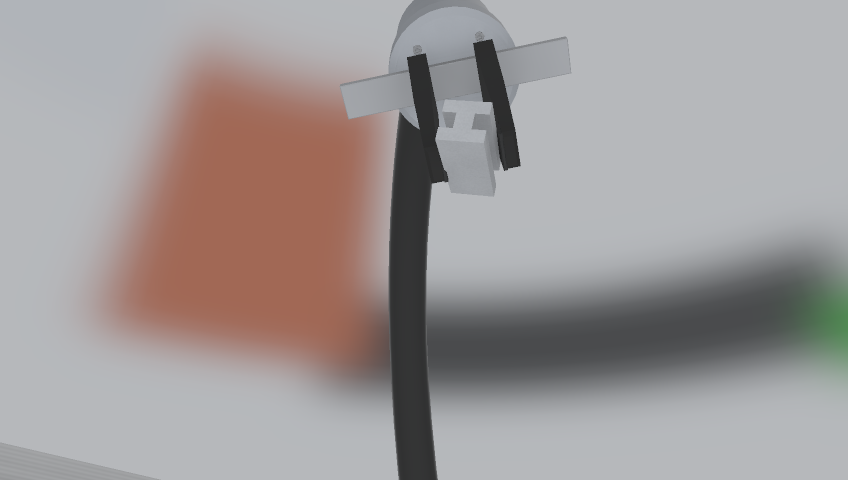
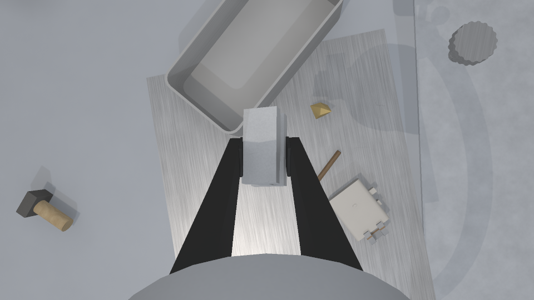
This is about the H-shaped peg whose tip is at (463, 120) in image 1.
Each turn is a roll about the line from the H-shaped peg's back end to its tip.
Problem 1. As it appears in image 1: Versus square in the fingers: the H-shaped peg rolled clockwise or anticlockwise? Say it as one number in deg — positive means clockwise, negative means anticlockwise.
20

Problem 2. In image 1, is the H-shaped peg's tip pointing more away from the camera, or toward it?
toward
